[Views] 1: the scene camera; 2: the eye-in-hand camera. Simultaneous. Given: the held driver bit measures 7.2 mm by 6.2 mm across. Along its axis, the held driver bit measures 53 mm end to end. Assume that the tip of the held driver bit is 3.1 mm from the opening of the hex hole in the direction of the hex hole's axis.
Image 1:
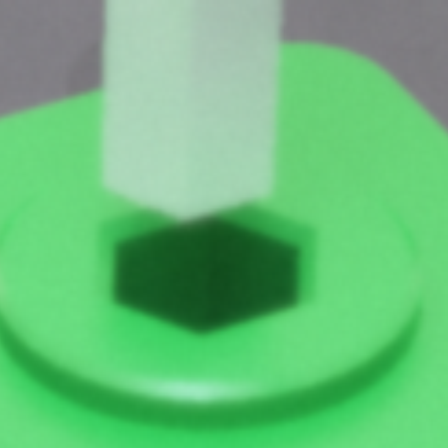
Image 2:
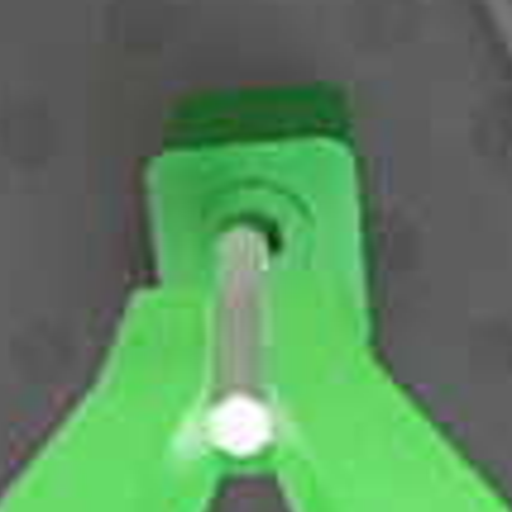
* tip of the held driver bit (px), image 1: [188, 170]
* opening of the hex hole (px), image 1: [205, 261]
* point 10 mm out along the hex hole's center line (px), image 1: [210, 33]
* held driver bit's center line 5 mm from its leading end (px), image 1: [192, 58]
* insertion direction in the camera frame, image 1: [0.01, 0.75, 0.66]
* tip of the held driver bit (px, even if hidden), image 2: [242, 247]
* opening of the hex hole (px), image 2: [254, 239]
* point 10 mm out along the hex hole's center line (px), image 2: [251, 265]
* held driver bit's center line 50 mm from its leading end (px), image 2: [240, 413]
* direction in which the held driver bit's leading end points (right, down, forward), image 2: [-0.04, -0.24, 0.97]
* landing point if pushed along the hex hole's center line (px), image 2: [243, 239]
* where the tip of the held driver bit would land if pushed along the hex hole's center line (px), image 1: [187, 239]
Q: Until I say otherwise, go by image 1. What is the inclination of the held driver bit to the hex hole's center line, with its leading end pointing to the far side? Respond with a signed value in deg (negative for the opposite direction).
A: +2.1
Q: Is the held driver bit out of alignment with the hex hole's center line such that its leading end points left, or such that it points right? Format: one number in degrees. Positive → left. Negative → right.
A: +0.8
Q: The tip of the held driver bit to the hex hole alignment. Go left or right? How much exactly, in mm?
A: right, 0.7 mm
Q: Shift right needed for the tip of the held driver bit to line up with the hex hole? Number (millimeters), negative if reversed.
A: +0.7
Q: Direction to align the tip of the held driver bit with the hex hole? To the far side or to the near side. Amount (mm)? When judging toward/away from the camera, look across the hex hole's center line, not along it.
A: near side, 1.4 mm
